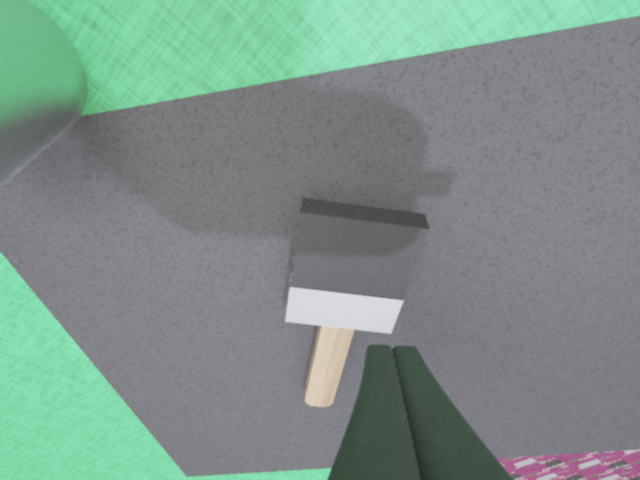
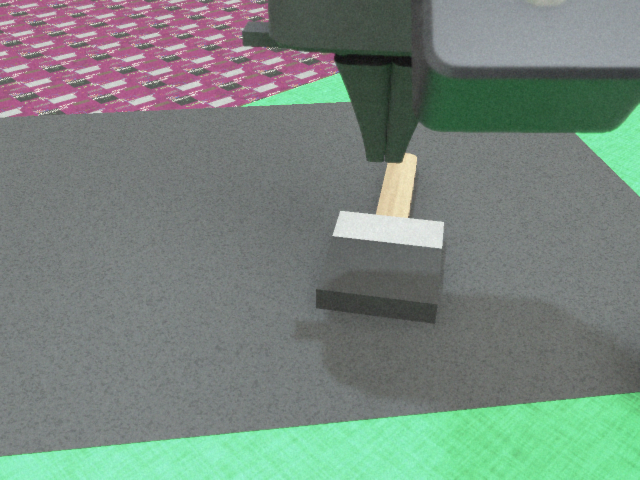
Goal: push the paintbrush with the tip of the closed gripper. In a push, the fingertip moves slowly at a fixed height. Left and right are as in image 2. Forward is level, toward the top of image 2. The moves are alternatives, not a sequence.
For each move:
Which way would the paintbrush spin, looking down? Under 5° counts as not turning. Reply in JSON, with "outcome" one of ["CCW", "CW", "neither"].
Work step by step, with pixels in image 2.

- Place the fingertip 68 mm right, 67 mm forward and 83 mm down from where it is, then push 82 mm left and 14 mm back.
Center of mass: (388, 236)
Path: (489, 236) to (341, 250)
Looking along the push, its line passes 10 mm left of the center of mass.
Pushing on the left turns it clockwise.
Answer: {"outcome": "CW"}

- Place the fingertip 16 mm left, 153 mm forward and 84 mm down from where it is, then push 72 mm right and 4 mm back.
Center of mass: (388, 236)
Path: (334, 163) to (445, 167)
Looking along the push, its line passes 83 mm left of the center of mass.
Pushing on the left turns it clockwise.
Answer: {"outcome": "CW"}

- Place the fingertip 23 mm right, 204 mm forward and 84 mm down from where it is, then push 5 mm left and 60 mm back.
Center of mass: (388, 236)
Path: (386, 129) to (386, 170)
Looking along the push, its line passes 1 mm right of the center of mass.
That leaves almost no lever to turn it.
Answer: {"outcome": "neither"}

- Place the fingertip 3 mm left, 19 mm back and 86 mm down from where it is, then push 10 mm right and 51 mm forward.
Center of mass: (388, 236)
Path: (368, 348) to (381, 279)
The line of the push goes through the center of mass.
That leaves almost no lever to turn it.
Answer: {"outcome": "neither"}
